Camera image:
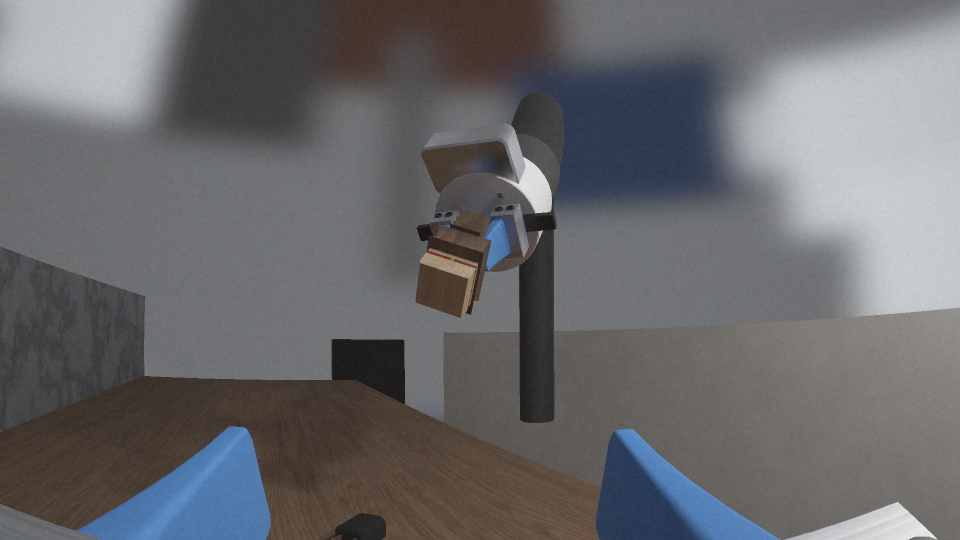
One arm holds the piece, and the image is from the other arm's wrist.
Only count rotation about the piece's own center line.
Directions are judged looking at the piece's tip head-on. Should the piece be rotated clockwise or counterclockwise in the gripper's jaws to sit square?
counterclockwise
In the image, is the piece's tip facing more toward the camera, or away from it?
toward
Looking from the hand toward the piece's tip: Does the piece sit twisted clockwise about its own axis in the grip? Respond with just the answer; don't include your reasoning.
no
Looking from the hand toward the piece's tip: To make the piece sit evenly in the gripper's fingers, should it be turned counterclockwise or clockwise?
clockwise
